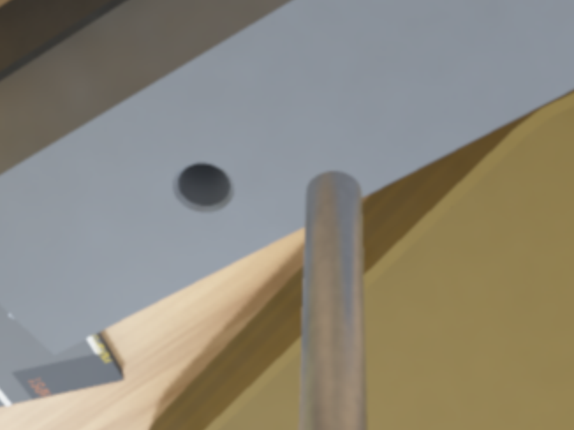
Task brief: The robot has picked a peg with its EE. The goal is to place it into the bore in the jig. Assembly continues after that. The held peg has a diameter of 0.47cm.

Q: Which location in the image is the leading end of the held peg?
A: (333, 193)

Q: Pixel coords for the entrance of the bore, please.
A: (203, 187)

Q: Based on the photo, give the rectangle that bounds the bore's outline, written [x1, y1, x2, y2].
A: [177, 165, 230, 208]

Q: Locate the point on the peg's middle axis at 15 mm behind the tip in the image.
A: (333, 321)

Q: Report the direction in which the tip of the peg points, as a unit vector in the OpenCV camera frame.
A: [0.01, -0.67, 0.75]

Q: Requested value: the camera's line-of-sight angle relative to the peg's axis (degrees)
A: 39 degrees

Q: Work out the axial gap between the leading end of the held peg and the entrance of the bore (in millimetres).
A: 11 mm

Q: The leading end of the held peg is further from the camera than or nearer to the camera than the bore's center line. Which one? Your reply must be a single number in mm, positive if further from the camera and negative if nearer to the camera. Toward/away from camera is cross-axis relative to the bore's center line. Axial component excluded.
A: -9

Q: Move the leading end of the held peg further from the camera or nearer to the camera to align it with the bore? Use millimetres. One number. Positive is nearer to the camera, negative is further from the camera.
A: -9

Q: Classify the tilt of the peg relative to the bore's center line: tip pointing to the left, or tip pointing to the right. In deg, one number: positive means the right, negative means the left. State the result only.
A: -1

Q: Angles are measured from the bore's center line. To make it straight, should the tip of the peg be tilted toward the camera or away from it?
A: The tip should be tilted 3° away from the camera.

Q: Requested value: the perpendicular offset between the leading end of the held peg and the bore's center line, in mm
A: 14 mm
